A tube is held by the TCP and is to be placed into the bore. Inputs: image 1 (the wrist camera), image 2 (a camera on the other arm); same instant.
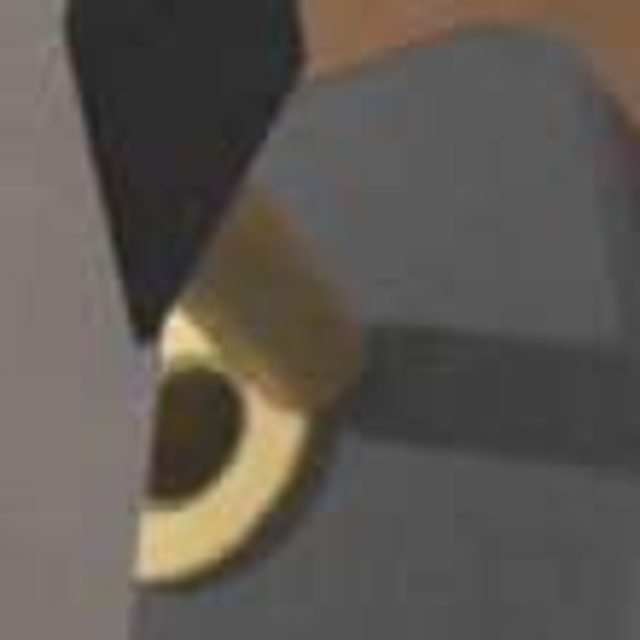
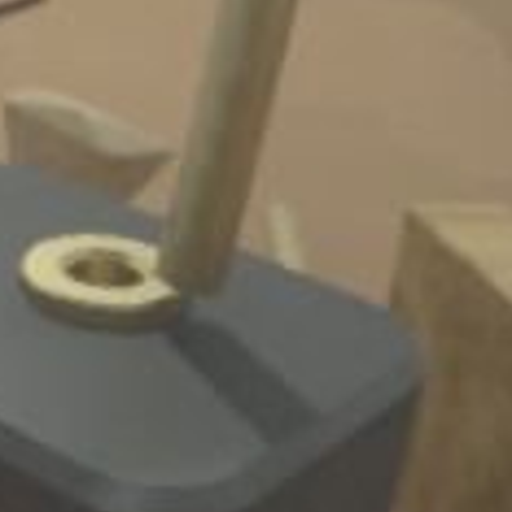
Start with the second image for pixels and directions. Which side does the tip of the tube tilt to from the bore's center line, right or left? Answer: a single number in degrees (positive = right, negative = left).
-7

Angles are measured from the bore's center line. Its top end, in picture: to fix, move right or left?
left

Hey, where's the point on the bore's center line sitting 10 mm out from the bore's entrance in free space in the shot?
(114, 169)

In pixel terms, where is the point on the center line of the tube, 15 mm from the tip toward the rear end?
(228, 126)

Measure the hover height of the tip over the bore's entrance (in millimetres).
1.8

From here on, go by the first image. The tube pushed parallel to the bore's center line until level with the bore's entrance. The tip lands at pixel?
(319, 361)

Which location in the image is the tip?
(310, 356)

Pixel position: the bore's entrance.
(177, 431)

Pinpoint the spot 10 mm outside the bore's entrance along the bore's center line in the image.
(112, 408)

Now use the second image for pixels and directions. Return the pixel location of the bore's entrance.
(105, 267)

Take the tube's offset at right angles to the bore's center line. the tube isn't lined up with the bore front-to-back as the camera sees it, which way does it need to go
back, away from the camera

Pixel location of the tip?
(188, 279)

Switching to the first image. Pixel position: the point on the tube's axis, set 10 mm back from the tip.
(268, 306)

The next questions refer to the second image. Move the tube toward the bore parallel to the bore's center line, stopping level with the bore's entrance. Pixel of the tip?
(186, 296)

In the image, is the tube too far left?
No
